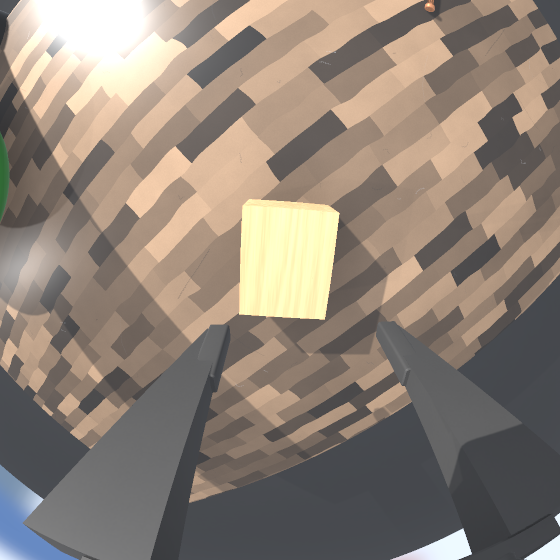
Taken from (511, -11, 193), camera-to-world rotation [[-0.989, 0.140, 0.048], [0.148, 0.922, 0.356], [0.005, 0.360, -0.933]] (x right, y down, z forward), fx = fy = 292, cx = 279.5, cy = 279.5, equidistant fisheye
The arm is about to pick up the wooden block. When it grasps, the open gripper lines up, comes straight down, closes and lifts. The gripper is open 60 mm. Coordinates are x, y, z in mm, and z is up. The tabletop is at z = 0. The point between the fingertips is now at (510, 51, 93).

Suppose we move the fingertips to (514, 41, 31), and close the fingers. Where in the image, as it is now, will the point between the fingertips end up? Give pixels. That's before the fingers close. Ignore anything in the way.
(287, 262)

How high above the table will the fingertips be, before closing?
31 mm

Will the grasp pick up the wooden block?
Yes

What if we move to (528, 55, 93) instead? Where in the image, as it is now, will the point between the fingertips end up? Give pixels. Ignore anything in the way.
(260, 346)

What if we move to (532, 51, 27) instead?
(259, 280)

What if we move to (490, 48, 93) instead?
(352, 319)

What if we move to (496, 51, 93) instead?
(337, 327)

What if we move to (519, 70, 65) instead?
(286, 337)

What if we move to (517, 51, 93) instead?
(286, 334)

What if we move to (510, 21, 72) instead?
(292, 247)

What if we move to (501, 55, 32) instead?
(311, 283)
